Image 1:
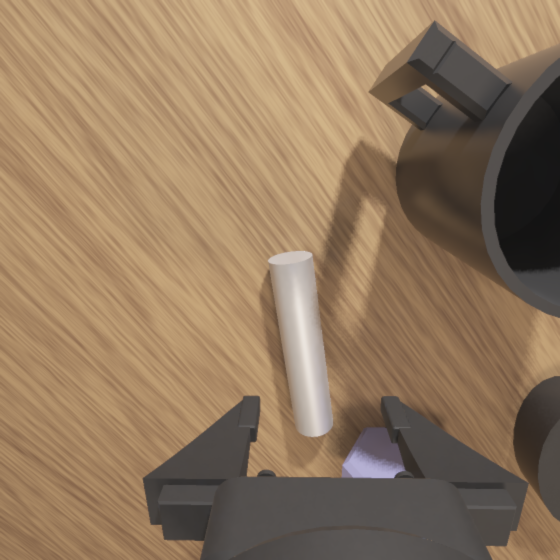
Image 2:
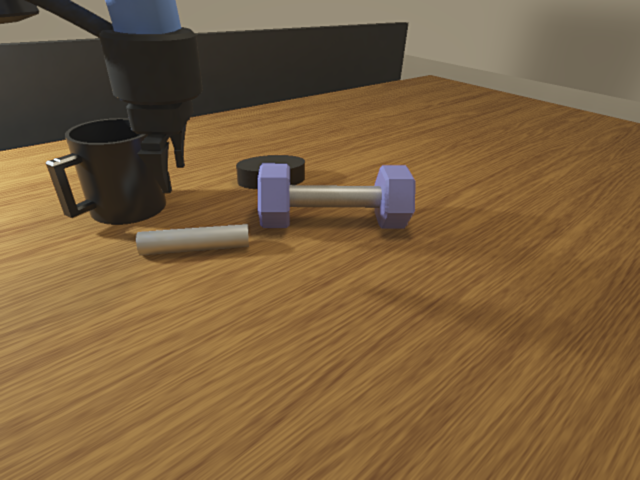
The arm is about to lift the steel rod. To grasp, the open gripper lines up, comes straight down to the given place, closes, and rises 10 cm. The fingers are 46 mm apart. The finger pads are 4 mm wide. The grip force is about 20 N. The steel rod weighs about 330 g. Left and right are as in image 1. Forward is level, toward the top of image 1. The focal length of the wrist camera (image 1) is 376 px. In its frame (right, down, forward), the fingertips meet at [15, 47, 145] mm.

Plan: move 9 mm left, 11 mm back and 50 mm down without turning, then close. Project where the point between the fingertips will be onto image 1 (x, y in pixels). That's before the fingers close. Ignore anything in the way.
[295, 360]

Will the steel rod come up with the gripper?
No

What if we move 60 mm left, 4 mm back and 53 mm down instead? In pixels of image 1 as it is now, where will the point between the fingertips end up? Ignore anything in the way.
[197, 343]

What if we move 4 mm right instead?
[330, 403]

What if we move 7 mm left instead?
[301, 402]

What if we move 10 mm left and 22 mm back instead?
[293, 447]
